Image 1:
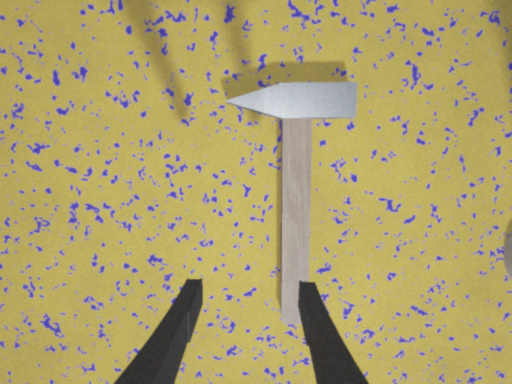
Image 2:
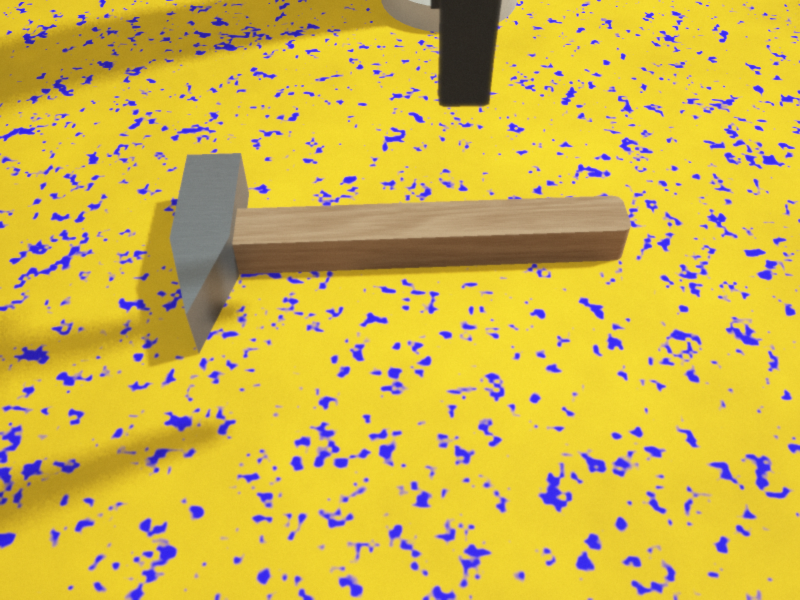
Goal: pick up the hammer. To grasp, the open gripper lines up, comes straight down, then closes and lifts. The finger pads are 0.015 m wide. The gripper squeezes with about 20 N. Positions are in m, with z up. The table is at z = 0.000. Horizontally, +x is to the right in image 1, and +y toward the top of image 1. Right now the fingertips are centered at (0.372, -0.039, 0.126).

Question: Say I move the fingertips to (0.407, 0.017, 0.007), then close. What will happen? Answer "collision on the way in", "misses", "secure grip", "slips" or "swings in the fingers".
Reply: secure grip

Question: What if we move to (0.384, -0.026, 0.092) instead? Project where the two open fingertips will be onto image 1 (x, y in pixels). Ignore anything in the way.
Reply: (230, 243) and (311, 245)

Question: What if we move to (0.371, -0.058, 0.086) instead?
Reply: (213, 288) and (289, 290)

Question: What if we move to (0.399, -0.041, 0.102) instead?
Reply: (255, 274) and (339, 276)

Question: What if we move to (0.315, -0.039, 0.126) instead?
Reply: (91, 290) and (186, 292)

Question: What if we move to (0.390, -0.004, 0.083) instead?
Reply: (241, 204) and (320, 206)

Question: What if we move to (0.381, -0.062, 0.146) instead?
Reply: (214, 356) and (320, 359)

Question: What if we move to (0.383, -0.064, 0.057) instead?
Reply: (235, 278) and (302, 279)

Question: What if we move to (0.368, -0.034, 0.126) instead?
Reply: (195, 281) and (291, 284)
